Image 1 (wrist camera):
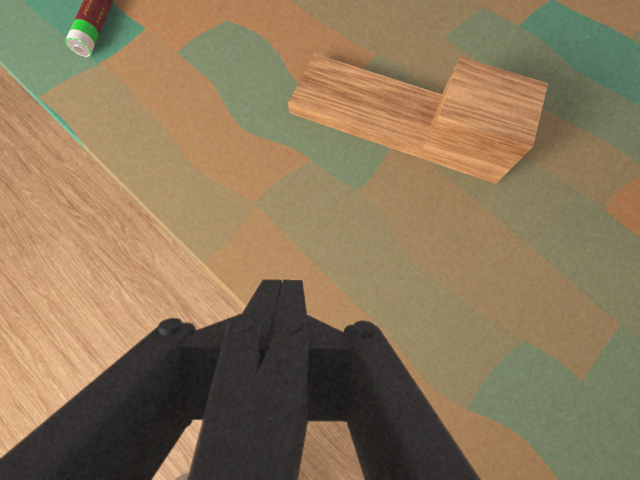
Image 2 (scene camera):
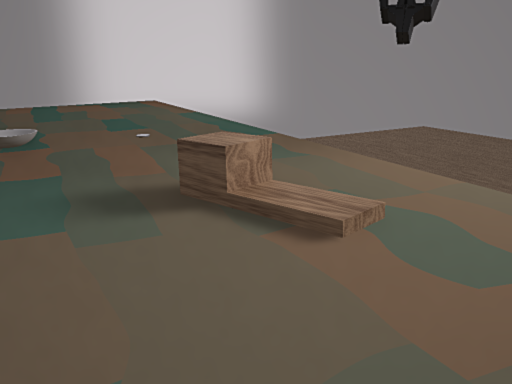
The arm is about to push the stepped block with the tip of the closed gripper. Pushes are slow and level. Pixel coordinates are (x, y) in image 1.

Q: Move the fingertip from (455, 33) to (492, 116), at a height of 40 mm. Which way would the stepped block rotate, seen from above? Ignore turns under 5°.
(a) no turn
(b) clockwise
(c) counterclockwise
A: b
